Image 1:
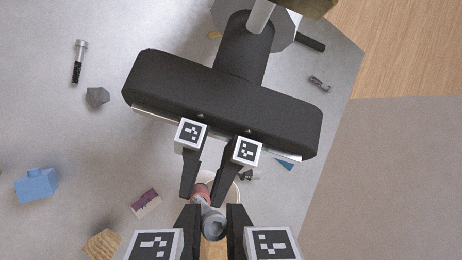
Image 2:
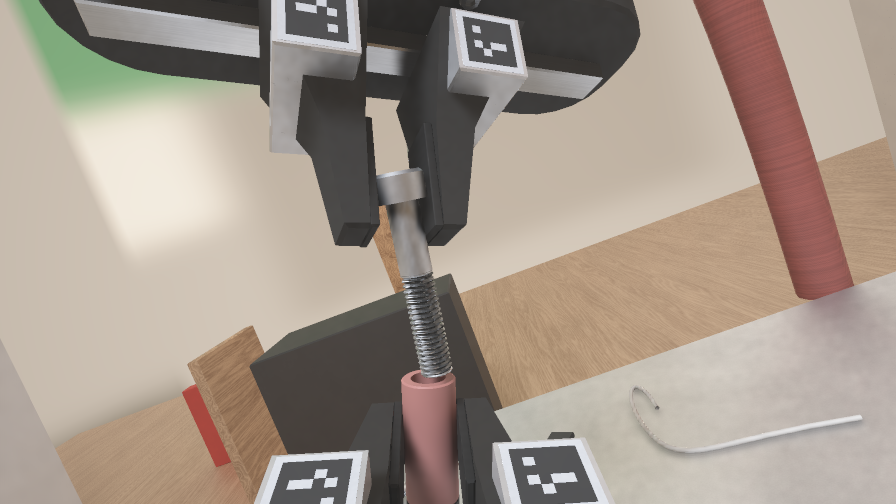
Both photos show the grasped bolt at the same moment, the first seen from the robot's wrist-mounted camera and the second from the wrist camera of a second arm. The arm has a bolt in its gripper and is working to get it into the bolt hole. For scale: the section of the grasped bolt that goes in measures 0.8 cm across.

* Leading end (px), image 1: (197, 200)
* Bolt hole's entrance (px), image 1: (200, 203)
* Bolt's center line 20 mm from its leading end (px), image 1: (203, 209)
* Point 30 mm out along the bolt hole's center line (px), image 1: (200, 219)
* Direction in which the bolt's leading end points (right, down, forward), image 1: [-0.29, 0.02, 0.96]
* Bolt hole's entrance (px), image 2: (428, 377)
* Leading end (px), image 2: (437, 371)
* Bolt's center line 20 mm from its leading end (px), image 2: (420, 293)
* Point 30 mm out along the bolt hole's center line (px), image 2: (423, 256)
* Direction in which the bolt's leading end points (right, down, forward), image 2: [0.19, 0.97, 0.15]
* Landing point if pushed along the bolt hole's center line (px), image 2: (437, 379)
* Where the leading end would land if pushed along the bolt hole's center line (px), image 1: (197, 200)
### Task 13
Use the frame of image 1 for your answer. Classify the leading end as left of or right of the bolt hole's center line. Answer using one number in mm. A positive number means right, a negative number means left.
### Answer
-1.6
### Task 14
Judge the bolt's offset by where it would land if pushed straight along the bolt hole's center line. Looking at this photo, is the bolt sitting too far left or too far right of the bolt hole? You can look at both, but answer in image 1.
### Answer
It's sitting too far left.
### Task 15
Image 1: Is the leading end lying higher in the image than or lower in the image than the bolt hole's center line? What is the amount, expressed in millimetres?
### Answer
2.2 mm higher
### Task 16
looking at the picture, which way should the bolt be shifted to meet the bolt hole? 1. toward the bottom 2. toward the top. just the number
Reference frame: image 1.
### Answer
1
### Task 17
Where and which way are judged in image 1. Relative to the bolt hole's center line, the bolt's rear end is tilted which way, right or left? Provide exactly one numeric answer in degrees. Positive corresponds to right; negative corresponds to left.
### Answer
10
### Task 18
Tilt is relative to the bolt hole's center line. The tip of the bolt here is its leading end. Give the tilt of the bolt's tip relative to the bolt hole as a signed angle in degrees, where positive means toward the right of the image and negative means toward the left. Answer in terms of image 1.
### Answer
-10°
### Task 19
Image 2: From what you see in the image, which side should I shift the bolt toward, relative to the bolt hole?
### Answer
The left
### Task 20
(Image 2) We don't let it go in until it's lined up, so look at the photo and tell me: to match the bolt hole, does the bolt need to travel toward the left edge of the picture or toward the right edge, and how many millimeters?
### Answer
Toward the left edge, 2.2 mm
